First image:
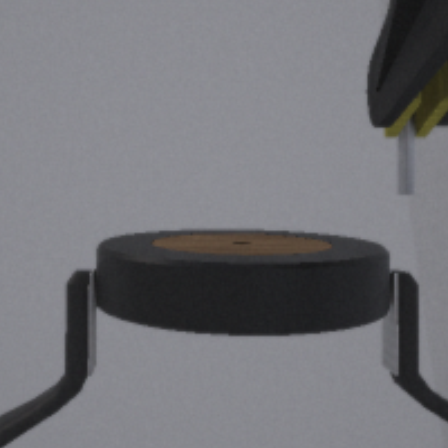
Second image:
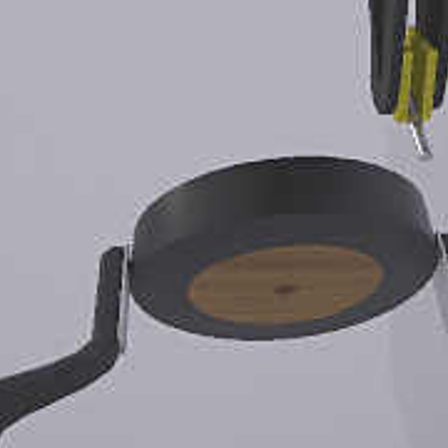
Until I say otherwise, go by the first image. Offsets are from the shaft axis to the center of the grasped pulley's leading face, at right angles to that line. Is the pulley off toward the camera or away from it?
away
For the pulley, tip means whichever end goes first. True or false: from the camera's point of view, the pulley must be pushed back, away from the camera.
False
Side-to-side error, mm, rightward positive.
-30 mm
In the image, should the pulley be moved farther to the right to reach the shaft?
Yes
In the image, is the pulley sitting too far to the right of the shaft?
No
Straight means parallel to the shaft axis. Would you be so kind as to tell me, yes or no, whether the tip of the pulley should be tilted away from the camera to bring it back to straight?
Yes
